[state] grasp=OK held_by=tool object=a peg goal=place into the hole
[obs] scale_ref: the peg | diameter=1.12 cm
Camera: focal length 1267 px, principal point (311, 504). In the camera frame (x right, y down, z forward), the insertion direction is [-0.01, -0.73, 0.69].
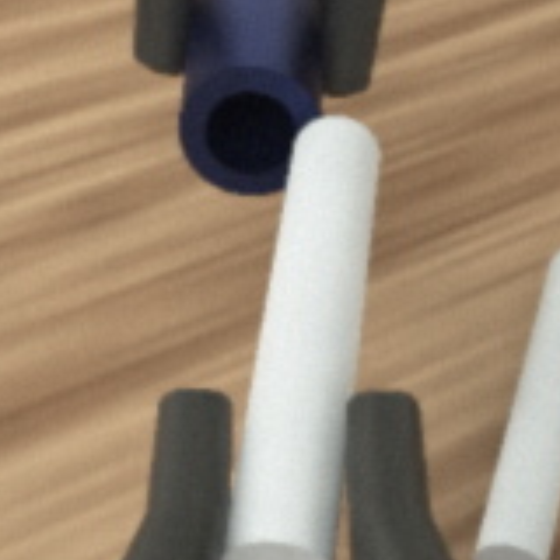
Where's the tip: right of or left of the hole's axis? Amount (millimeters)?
right, 11.2 mm
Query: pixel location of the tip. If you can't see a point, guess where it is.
(336, 153)
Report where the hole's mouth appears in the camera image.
(250, 134)
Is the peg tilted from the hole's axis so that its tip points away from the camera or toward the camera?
toward
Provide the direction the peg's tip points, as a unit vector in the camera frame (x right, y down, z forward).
[0.10, -0.78, 0.62]
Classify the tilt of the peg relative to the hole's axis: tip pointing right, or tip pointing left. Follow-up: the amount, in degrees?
right, 6 deg
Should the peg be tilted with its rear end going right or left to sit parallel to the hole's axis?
right
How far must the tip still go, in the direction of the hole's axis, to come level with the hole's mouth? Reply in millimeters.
1.8 mm
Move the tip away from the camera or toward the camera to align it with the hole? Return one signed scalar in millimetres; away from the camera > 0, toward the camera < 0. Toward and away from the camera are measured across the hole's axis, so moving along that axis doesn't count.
-1.7
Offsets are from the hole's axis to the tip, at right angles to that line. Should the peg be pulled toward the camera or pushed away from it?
pulled
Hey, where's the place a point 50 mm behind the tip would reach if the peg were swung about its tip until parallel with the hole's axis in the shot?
(347, 413)
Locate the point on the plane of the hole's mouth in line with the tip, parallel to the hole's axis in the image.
(336, 146)
